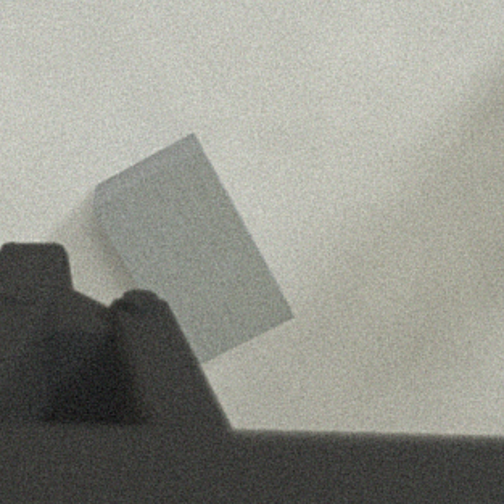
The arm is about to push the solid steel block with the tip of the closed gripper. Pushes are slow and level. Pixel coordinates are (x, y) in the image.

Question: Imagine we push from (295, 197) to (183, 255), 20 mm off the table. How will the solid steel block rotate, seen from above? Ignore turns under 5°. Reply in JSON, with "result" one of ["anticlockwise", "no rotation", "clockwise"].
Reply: {"result": "no rotation"}
